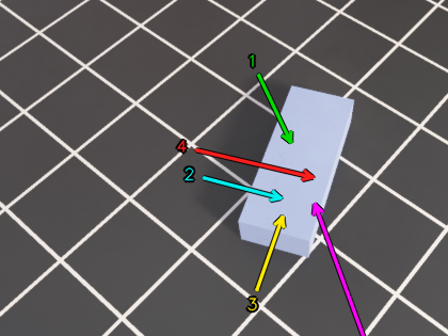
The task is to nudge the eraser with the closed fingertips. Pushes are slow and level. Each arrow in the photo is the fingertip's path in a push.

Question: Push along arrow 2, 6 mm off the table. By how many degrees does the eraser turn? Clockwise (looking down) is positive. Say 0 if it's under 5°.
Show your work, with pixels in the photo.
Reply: The push goes from [204, 177] to [280, 198].
In the photo, it goes mostly right.
The center of mass is at [299, 167].
The push's line passes below the center of mass.
Pushing right, below the center of mass, turns it counterclockwise.
Answer: -22
